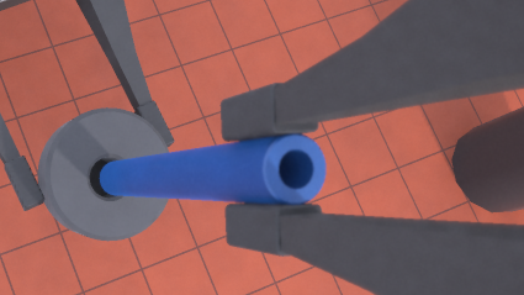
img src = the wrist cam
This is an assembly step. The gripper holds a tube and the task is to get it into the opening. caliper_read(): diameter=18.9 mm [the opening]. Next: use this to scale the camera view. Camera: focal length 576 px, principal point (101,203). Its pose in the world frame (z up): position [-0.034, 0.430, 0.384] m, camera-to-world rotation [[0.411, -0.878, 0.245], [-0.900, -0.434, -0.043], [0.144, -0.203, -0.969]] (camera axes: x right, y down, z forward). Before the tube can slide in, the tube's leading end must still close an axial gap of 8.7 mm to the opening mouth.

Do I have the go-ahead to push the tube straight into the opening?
Yes. It's lined up and straight, so slide it straight in.
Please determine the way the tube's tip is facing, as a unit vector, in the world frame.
[0.16, 0.20, -0.97]
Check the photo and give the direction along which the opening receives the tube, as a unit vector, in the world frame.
[0.16, 0.20, -0.97]
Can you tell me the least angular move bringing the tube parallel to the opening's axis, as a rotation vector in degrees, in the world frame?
[0, 0, 0]
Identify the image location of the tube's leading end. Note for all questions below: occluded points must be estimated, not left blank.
(116,178)
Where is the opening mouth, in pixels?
(110,177)
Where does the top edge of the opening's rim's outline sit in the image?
(108,157)
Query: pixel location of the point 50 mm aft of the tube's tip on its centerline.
(154,176)
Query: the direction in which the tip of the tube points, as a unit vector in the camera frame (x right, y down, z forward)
[-0.25, -0.03, 0.97]
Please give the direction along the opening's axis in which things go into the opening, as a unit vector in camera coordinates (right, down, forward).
[-0.25, -0.03, 0.97]
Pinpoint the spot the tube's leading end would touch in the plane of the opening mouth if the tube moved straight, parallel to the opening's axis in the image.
(110,178)
